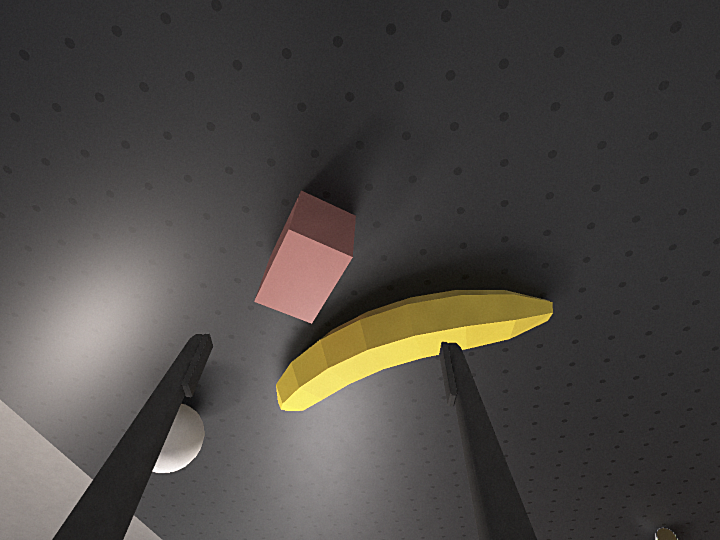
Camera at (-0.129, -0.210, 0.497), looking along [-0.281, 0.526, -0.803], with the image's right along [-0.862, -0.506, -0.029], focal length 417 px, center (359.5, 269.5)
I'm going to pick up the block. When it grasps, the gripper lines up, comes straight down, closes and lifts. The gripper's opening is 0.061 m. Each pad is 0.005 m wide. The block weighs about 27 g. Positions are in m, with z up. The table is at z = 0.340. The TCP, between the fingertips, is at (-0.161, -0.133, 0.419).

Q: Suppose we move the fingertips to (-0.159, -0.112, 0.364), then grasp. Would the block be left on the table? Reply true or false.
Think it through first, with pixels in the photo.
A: Open fingertips: (232, 268) and (384, 273)
Their height above the table: 0.024 m
Way in: clear.
The fingers overlap it by 0.007 m from their tips.
Width at the pads: 0.029 m
Once gripped, the pads press on it about 25° from head-on.
Weight: about 27 g
Center of mass: (306, 257), 0.000 m horizontally from the middle of where it's gripped
The pads can hold that.
Answer: false
